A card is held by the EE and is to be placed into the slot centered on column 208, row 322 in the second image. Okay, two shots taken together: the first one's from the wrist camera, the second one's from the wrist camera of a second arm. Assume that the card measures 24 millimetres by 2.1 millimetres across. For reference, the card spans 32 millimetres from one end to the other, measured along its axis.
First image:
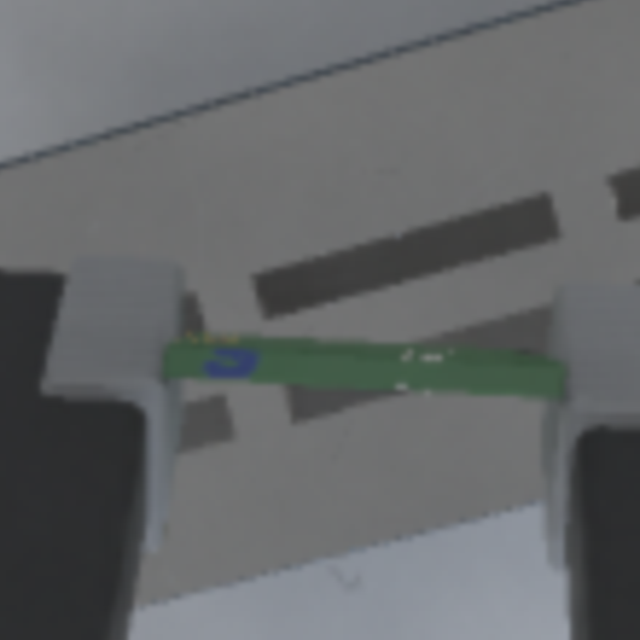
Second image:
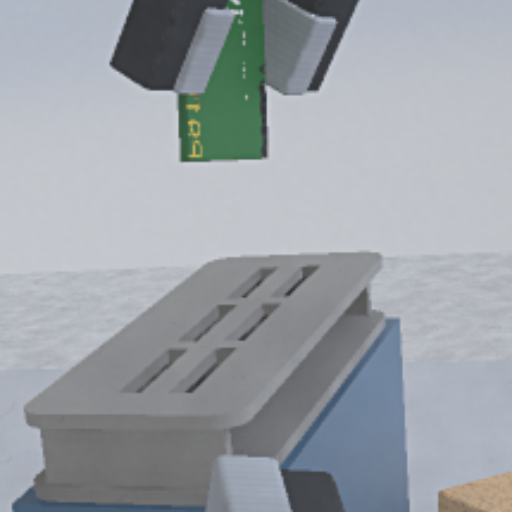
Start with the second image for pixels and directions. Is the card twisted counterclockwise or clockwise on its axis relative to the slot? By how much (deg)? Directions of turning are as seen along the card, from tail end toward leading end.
19 deg clockwise
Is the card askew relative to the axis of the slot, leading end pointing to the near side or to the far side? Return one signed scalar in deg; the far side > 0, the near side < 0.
-10
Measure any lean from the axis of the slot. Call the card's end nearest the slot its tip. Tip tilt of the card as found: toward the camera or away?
As found, the tip is tilted 10° toward the camera.
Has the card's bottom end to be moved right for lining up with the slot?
No
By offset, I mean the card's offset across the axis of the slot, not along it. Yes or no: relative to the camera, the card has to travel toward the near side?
No
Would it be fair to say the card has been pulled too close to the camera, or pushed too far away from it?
pulled
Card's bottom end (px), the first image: (366, 356)
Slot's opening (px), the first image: (405, 257)
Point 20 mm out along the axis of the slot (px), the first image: (364, 268)
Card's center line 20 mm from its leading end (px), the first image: (365, 364)
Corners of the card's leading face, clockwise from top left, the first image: (198, 332), (534, 350), (532, 379), (197, 361)
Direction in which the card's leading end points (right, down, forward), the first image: [-0.04, -0.03, 1.00]
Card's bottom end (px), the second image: (225, 160)
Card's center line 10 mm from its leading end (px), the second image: (223, 104)
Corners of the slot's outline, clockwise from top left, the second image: (176, 341), (218, 304), (237, 304), (197, 341)
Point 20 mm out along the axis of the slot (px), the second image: (198, 217)
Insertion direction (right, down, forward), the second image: [0.13, 0.93, 0.33]
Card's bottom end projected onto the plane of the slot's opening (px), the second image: (239, 321)
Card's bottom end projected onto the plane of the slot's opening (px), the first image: (426, 327)
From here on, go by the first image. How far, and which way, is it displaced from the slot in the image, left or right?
2 mm right
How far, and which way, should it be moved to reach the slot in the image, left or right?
2 mm left
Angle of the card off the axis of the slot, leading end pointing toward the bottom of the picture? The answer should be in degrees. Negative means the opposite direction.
3
